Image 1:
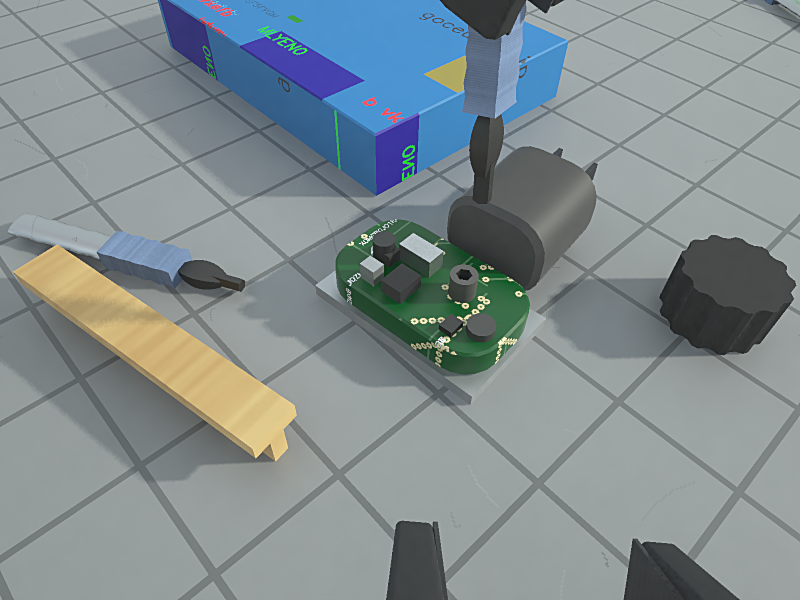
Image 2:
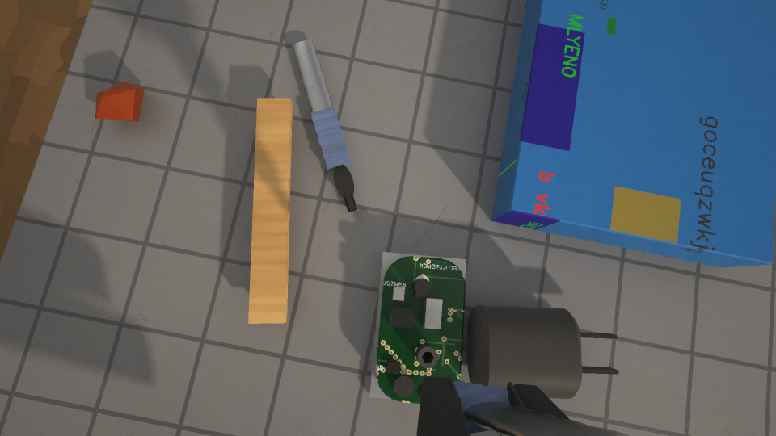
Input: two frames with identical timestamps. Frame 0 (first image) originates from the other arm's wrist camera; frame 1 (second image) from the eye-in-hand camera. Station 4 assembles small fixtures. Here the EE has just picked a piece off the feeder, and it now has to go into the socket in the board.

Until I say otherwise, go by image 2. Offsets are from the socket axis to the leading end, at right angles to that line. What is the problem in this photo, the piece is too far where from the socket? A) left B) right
A
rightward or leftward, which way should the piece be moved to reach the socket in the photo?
rightward
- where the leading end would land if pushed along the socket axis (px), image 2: (412, 370)
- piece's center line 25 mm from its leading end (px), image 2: (451, 400)
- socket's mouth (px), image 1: (464, 274)
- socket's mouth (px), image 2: (427, 357)
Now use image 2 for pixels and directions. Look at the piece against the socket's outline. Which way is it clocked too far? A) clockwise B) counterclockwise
B
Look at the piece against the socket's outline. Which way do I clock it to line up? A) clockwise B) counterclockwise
A
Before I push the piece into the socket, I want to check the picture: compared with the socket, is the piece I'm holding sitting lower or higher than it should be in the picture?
lower
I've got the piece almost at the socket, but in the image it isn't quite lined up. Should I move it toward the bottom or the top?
top
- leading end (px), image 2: (422, 391)
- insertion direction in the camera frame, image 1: [-0.02, 0.66, 0.75]
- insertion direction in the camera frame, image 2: [-0.04, 0.16, 0.99]
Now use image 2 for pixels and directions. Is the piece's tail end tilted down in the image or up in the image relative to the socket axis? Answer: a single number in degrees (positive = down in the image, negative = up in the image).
-8
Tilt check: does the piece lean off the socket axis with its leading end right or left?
left
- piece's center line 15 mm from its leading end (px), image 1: (487, 132)
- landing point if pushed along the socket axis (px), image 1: (467, 295)
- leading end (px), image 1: (481, 200)
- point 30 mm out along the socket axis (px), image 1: (477, 181)
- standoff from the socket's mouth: 30.4 mm
